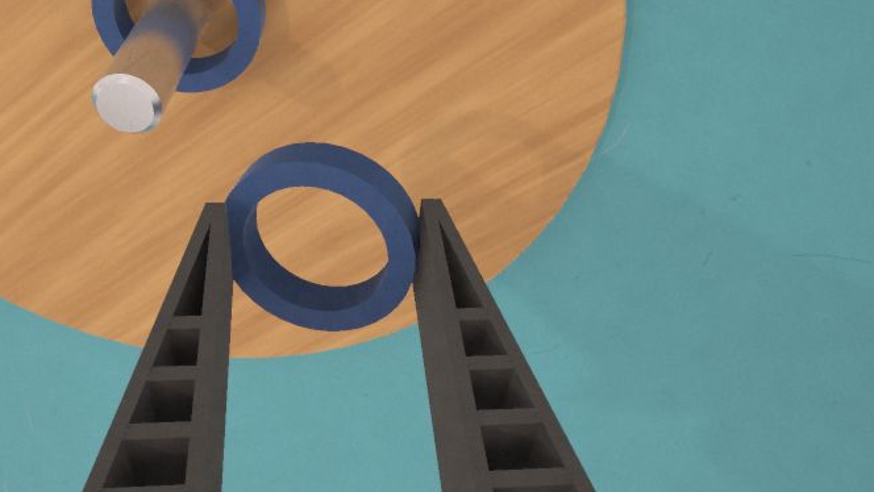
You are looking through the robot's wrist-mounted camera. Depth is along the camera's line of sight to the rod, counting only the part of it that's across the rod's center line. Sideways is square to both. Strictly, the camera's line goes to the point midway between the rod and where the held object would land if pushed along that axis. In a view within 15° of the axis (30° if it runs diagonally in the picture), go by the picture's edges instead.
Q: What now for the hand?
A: Tilt the grasped ring's rear end 10 degrees to the right and 4 degrees away from the viewer, pivoting on its leading end. Move the grasped ring 32 mm to the left and 6 mm toward the viewer. Then slide it straight on.
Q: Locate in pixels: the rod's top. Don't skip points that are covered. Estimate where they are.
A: (125, 108)
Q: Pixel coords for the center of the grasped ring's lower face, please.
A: (325, 228)
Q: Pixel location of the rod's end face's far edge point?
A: (120, 130)
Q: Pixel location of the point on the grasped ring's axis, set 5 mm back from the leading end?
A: (316, 247)
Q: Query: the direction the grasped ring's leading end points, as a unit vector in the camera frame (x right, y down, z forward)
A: [0.21, -0.48, 0.85]
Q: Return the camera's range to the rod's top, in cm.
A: 11.6 cm
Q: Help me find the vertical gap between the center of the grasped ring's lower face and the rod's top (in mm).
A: 4
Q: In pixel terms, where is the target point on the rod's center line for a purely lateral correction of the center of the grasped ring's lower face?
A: (115, 124)
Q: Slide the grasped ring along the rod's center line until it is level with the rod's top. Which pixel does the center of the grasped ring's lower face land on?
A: (327, 210)
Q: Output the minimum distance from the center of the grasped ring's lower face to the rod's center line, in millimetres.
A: 32
